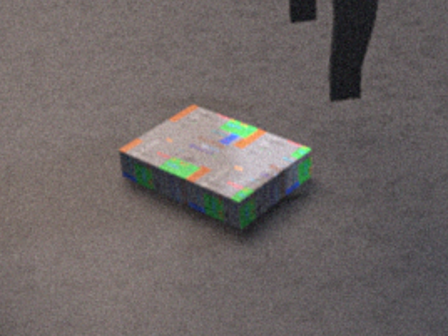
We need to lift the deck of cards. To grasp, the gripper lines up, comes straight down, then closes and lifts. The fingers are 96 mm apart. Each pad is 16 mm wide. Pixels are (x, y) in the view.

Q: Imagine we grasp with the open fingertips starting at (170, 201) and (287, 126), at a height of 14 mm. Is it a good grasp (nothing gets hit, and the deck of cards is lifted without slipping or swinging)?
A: Yes.
